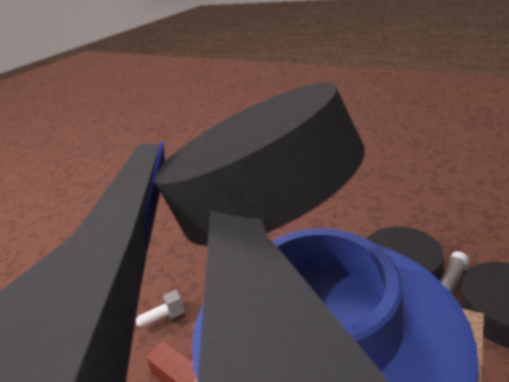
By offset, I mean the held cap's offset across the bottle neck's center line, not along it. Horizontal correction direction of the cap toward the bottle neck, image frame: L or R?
R
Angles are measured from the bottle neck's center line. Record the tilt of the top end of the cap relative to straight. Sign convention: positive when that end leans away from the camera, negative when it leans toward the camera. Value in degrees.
10°
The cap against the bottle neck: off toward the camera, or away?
toward the camera
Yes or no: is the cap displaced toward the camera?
Yes
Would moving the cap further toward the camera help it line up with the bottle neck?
No
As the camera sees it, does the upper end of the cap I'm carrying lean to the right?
No
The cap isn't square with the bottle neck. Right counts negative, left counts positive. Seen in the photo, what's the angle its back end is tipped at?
18°
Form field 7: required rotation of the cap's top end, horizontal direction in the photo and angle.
Right, 18°
